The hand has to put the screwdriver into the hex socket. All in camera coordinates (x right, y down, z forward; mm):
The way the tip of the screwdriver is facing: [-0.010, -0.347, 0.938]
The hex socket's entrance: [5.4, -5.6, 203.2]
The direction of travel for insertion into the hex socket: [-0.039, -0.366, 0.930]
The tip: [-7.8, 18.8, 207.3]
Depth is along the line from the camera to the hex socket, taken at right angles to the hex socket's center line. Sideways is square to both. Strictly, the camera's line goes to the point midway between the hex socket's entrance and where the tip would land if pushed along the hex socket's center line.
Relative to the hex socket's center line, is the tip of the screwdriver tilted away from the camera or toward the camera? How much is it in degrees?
Away, 1°
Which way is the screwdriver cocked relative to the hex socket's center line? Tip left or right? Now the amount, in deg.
Right, 2°
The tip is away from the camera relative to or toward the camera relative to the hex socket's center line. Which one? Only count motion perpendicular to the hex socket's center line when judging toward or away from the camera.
Away
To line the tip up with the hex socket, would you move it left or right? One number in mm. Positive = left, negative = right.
-15.2
